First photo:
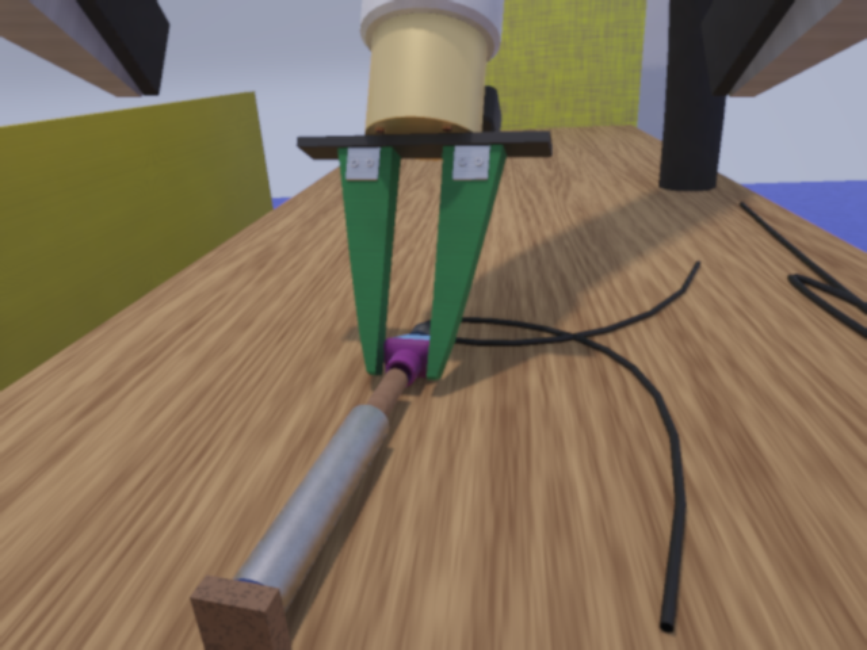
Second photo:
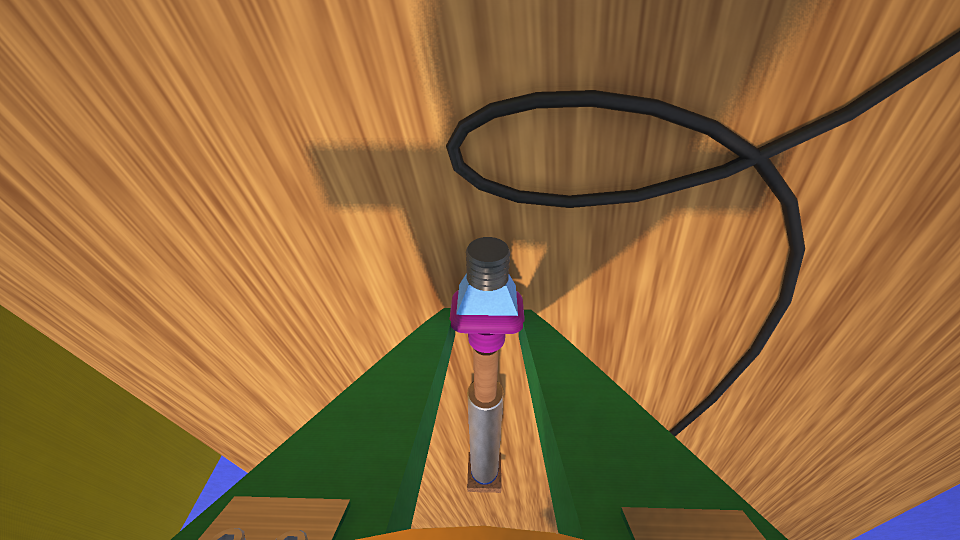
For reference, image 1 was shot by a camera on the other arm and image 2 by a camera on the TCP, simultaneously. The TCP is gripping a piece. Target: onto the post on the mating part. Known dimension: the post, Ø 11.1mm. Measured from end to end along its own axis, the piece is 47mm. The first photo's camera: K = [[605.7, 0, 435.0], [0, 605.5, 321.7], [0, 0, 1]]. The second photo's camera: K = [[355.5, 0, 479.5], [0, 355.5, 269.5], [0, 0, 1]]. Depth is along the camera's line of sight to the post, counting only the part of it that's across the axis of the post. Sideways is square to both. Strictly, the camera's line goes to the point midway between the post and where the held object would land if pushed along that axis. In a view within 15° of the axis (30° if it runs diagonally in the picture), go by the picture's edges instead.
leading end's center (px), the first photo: (400, 373)
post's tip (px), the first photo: (396, 379)
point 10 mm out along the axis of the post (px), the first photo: (402, 369)
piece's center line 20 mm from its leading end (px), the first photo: (411, 355)
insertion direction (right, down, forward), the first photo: [-0.25, 0.40, -0.88]
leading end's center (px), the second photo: (486, 338)
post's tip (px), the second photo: (486, 344)
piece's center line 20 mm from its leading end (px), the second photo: (487, 304)
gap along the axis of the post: 5.0 mm
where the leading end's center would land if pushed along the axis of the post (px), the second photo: (486, 345)
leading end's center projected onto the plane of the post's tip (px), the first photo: (396, 378)
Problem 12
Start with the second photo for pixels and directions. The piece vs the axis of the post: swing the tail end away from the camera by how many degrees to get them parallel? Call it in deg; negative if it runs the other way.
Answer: 0
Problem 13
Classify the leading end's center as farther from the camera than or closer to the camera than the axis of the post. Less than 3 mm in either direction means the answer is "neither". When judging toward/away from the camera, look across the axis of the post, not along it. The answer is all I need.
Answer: neither
